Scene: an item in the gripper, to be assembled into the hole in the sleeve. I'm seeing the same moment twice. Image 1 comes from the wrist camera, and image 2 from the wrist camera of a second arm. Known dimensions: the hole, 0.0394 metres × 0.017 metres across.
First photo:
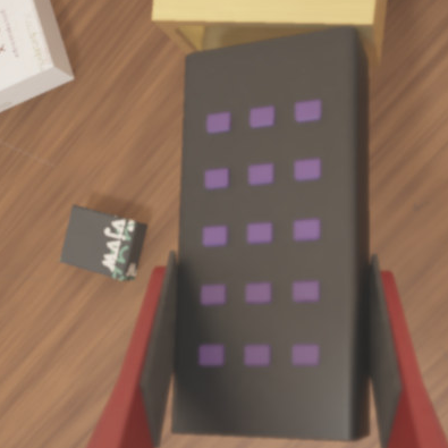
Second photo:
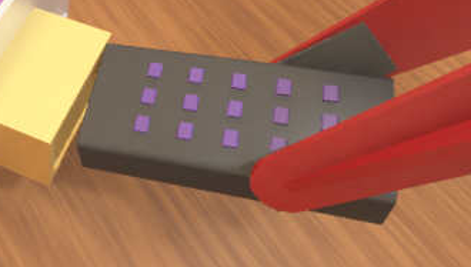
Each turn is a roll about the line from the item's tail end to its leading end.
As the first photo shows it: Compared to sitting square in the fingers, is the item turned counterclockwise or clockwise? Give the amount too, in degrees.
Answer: counterclockwise, 19°
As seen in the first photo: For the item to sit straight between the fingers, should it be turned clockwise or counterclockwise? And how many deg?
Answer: clockwise, 19°
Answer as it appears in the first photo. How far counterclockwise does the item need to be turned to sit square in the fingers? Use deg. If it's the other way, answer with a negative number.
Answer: -19
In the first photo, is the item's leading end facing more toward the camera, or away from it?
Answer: away
